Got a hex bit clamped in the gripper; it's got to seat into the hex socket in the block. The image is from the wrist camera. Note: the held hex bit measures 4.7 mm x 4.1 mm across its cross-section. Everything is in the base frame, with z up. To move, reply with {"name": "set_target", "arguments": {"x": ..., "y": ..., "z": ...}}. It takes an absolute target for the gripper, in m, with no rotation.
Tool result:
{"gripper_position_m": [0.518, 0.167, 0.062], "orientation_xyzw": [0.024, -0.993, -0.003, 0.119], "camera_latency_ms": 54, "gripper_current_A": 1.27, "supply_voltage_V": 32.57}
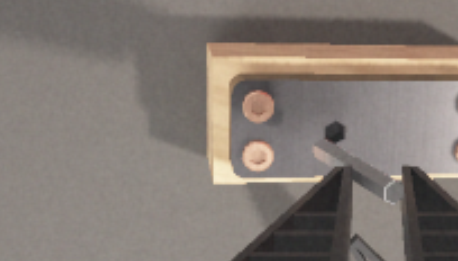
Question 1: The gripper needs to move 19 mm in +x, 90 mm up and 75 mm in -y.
{"name": "set_target", "arguments": {"x": 0.537, "y": 0.092, "z": 0.152}}
